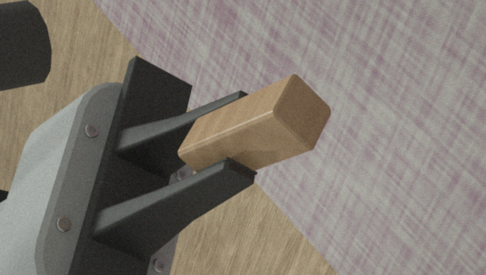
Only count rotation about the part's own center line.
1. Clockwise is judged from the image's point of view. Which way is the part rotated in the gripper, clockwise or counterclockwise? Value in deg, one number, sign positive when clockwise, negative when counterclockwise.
16

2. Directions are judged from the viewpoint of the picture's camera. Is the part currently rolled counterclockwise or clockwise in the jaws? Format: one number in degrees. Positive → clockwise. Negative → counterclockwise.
16

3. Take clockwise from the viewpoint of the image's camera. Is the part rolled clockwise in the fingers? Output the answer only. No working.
Yes

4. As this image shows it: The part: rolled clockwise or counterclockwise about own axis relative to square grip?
Clockwise
